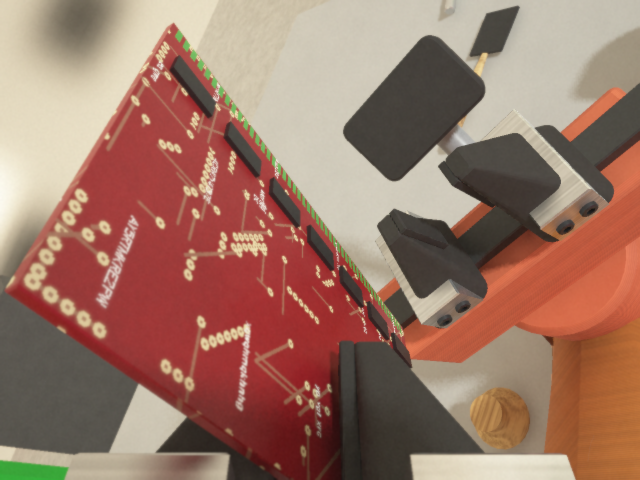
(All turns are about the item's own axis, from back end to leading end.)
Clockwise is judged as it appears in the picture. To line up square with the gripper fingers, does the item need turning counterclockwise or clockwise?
clockwise

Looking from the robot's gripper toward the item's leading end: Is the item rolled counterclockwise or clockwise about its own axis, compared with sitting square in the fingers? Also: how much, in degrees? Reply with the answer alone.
counterclockwise, 30 deg

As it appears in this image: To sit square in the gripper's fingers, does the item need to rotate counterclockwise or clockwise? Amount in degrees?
clockwise, 30 deg
